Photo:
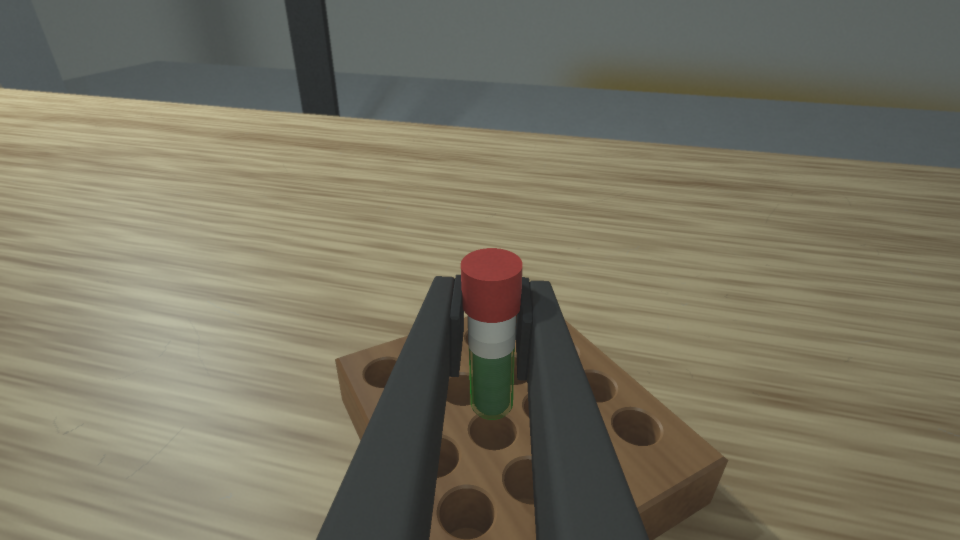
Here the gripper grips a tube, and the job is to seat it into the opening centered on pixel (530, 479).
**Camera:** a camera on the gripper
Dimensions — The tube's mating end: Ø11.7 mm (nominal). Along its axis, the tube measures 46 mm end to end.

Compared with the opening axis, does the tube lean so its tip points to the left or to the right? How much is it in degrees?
Right, 2°
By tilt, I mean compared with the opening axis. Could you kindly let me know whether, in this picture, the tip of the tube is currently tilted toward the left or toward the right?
The tip is tilted toward the right.
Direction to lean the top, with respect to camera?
Away from the camera.
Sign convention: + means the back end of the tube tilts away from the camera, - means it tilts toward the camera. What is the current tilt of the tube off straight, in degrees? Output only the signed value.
-2
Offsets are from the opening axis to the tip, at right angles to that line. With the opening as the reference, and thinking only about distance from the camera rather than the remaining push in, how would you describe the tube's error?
Further from the camera than the target
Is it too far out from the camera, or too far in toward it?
Too far out from the camera, 4.0 mm.
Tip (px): (491, 404)
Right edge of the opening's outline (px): (556, 482)
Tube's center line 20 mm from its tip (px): (491, 350)
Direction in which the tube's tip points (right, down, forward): [0.02, 0.84, 0.55]
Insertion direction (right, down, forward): [-0.01, 0.85, 0.53]
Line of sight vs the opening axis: 37°
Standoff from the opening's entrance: 24.6 mm
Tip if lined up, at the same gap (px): (536, 420)
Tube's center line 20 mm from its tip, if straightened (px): (494, 349)
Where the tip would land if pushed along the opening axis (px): (489, 463)
